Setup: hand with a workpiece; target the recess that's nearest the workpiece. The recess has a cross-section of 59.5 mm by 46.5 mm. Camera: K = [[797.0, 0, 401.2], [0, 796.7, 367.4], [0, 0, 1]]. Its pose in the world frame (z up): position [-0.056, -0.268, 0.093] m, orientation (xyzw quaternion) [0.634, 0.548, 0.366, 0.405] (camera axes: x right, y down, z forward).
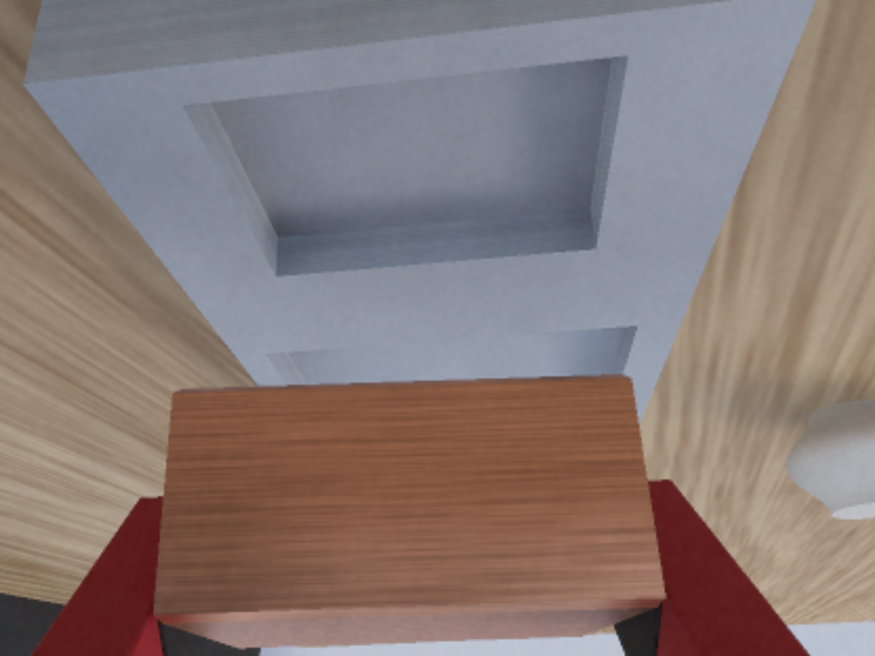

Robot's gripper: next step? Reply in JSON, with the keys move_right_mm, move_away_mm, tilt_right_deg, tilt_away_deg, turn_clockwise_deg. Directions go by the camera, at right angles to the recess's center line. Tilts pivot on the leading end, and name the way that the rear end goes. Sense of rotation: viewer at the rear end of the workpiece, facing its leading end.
{"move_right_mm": 3.3, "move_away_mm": -11.3, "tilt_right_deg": -1, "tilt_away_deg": -1, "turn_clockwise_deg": -7}
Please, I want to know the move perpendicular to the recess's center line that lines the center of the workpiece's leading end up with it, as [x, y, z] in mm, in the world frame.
[-10.9, 4.5, 0.0]
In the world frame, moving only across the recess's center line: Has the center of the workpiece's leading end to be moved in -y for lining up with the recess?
no
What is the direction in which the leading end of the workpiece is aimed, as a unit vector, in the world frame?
[-0.02, -0.01, -1.00]
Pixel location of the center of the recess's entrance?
[418, 187]
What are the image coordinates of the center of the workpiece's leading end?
[403, 434]
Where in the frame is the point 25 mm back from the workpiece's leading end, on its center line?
[409, 603]
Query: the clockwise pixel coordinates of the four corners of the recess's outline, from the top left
[182, 105], [628, 55], [595, 249], [275, 276]
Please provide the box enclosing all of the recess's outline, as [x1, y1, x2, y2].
[182, 55, 628, 276]
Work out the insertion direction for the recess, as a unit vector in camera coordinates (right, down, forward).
[-0.02, -0.91, 0.40]
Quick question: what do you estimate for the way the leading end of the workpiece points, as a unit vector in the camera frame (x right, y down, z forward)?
[-0.03, -0.92, 0.39]
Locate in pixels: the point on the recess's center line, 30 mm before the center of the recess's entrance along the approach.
[423, 359]
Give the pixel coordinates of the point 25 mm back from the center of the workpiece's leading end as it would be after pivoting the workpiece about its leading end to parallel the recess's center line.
[407, 603]
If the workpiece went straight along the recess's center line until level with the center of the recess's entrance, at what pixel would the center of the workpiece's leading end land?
[399, 228]
